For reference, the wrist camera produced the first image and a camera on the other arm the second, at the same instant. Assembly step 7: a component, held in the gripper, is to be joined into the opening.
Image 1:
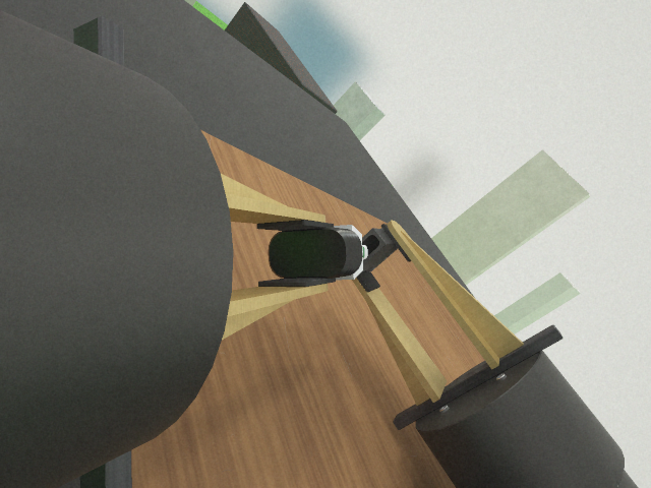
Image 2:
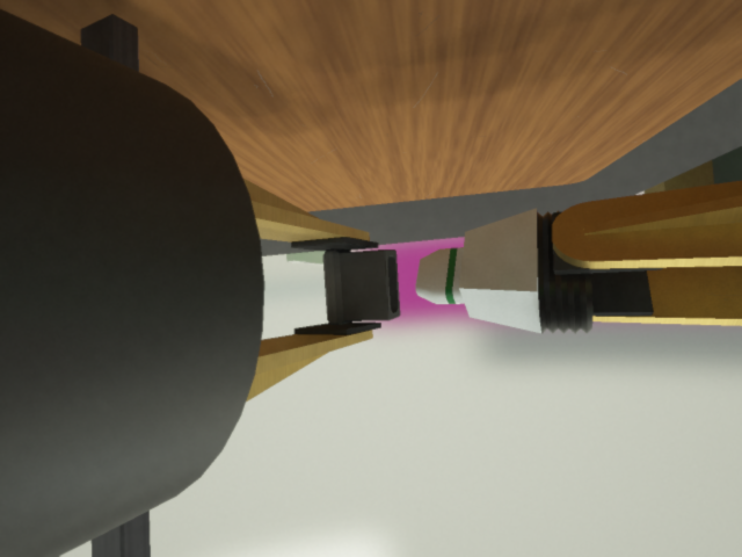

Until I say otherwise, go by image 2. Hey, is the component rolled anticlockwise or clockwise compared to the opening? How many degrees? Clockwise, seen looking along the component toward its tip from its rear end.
Clockwise, 38 deg
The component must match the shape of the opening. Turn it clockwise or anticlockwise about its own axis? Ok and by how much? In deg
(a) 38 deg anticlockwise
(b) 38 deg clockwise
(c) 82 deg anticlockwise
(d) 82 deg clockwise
a
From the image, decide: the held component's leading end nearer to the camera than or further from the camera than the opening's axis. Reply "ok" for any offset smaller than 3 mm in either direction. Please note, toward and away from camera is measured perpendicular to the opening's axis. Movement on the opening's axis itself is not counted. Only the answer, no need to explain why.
ok
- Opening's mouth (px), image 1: (363, 250)
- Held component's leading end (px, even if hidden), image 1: (354, 252)
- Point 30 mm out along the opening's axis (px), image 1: (341, 250)
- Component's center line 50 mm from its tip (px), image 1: (307, 253)
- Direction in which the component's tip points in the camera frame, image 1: [0.45, 0.01, 0.89]
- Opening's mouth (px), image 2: (393, 284)
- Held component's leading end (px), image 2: (419, 276)
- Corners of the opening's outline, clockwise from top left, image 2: (387, 255), (395, 255), (398, 311), (390, 314)
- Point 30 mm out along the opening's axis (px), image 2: (480, 280)
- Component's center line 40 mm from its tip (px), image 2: (545, 270)
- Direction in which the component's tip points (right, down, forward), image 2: [-0.92, 0.05, 0.40]
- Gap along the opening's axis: 9.8 mm
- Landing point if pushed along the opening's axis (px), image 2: (392, 278)
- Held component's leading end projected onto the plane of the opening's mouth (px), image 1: (361, 252)
